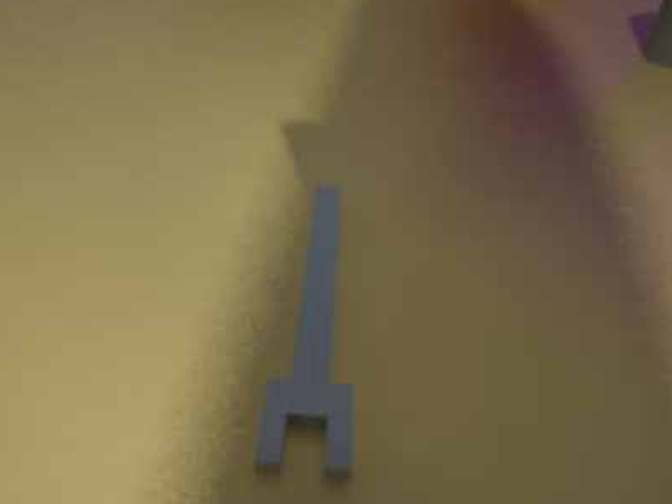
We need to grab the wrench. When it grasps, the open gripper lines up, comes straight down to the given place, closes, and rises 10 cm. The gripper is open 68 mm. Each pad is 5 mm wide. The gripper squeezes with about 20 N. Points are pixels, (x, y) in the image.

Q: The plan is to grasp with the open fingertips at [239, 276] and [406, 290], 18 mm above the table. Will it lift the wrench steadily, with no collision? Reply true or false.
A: false
